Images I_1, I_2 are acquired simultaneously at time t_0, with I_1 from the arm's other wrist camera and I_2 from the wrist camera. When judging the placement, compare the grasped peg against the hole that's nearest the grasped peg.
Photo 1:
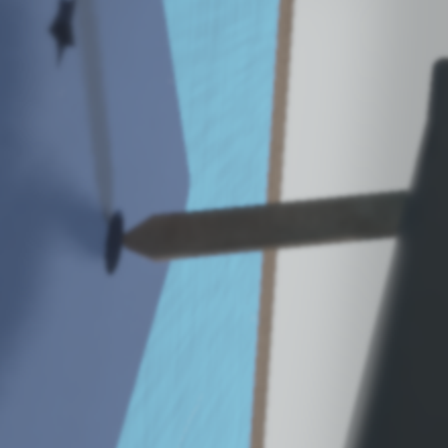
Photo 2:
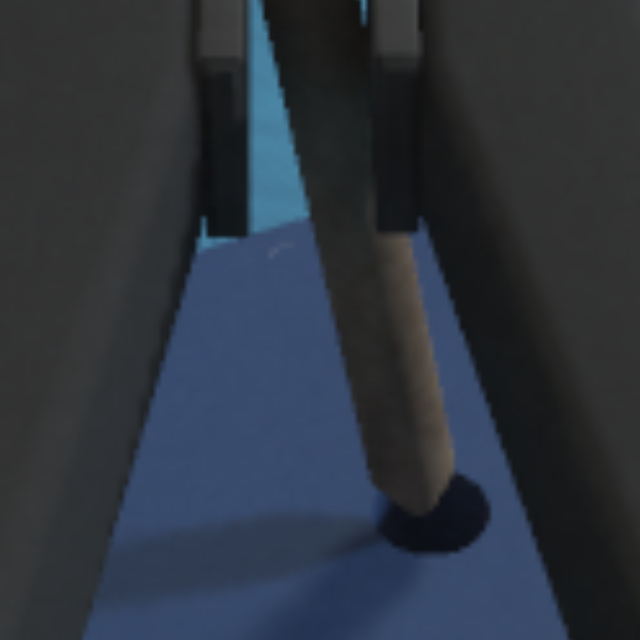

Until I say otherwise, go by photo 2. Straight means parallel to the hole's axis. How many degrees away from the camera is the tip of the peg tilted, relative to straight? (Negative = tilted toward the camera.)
-4°

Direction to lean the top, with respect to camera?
Toward the camera.

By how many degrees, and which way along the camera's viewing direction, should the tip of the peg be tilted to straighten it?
4° away from the camera

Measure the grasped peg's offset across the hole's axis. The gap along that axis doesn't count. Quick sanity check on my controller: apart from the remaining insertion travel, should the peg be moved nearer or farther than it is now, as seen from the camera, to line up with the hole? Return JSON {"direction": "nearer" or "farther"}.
{"direction": "farther"}

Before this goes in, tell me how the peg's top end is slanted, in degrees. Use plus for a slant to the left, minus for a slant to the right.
+9°
